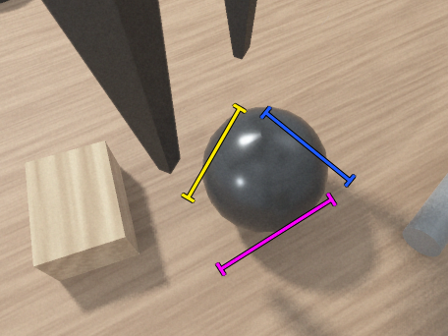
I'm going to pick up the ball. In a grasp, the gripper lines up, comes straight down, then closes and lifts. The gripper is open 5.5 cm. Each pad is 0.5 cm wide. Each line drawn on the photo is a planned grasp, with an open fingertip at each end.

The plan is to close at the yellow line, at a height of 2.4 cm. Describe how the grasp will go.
A finger catches its edge, and pushes it aside.
